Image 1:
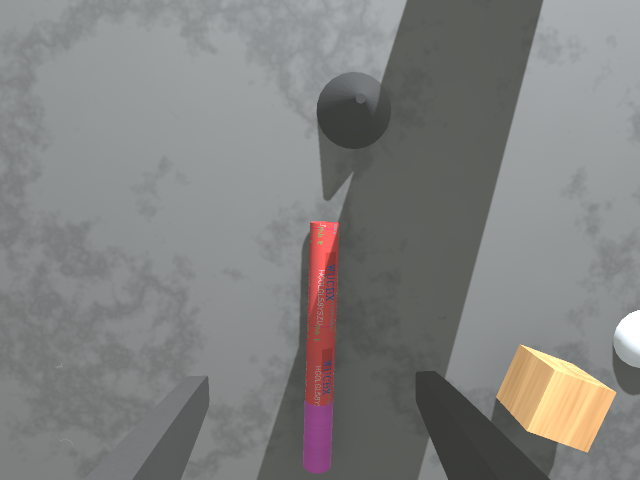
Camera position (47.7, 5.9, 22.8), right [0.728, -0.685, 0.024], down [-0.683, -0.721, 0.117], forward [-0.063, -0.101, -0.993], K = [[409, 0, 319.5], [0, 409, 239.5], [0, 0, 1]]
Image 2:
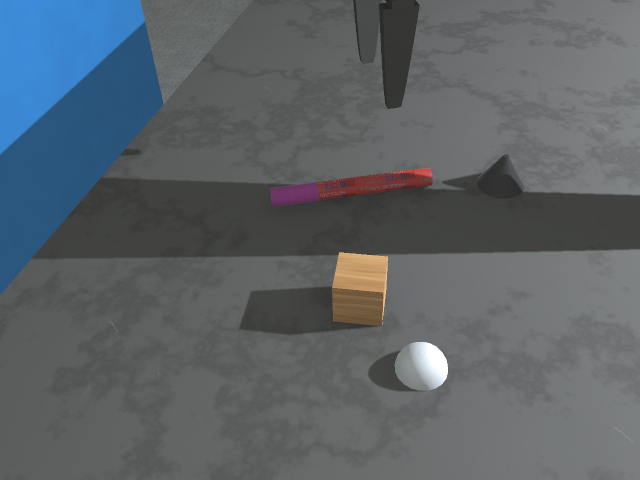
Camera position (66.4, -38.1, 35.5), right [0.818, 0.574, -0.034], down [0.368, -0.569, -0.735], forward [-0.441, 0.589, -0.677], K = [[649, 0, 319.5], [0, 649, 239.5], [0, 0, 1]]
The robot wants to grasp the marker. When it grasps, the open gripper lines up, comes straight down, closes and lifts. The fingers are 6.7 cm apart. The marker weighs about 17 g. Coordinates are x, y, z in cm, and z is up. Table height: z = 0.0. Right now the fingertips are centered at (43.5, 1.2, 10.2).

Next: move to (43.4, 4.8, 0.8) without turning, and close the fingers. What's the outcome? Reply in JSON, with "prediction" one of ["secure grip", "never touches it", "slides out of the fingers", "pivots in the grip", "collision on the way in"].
{"prediction": "collision on the way in"}

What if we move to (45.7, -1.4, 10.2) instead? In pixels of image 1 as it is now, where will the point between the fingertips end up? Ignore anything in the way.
(417, 397)
